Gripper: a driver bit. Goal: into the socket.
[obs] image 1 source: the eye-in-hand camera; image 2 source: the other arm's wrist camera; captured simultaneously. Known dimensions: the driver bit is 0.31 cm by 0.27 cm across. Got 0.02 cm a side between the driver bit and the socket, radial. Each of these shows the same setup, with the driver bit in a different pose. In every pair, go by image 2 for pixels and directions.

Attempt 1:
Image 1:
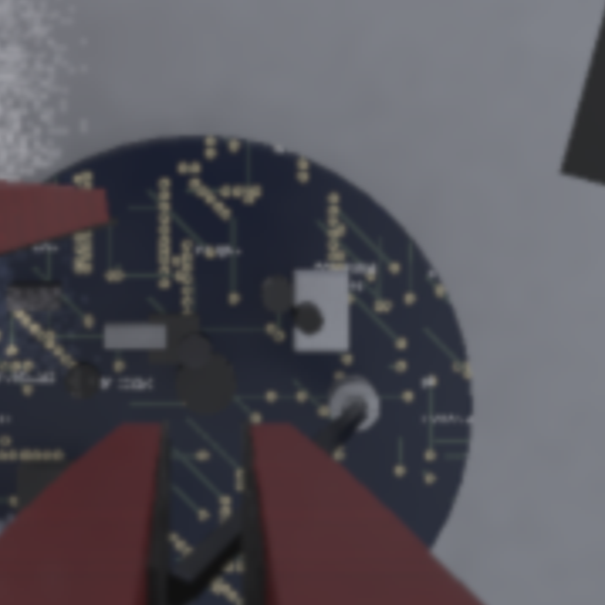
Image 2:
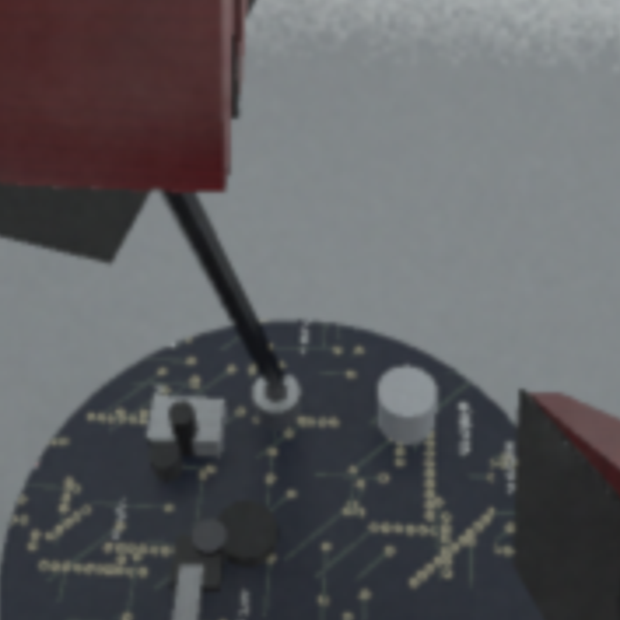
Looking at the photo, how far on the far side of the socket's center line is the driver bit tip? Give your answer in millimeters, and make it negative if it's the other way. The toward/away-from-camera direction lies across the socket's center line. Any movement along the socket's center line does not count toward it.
0
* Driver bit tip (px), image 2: (275, 380)
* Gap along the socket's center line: 3 mm

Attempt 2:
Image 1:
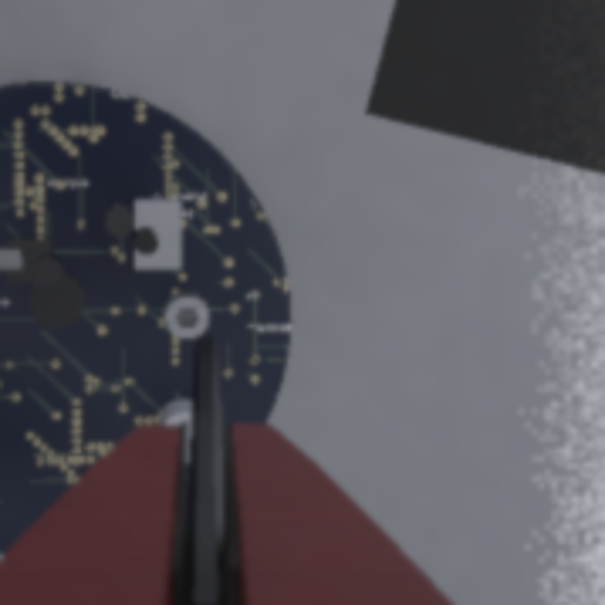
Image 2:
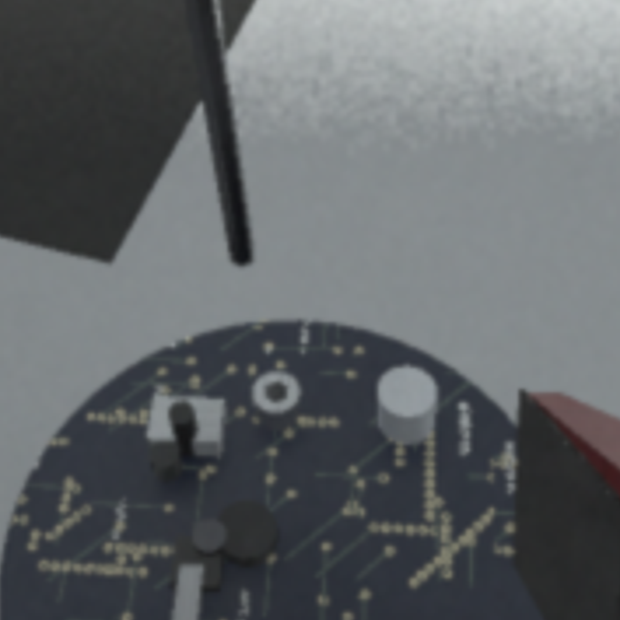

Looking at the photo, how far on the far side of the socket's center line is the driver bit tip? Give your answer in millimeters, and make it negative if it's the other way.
+1
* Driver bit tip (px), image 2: (242, 257)
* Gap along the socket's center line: 28 mm

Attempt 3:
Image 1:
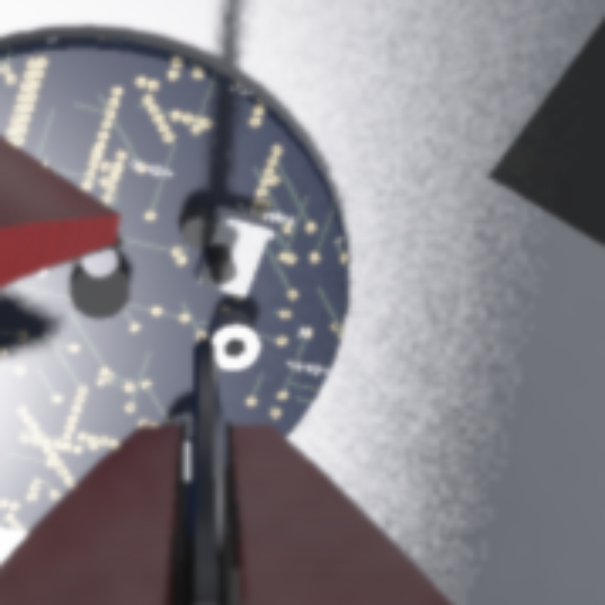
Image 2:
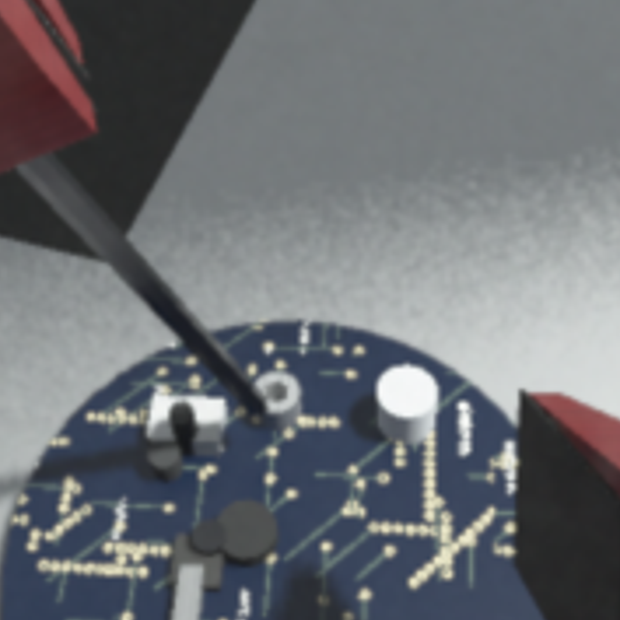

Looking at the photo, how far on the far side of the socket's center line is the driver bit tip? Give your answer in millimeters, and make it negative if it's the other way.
-5
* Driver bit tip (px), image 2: (258, 406)
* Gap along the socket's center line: 5 mm
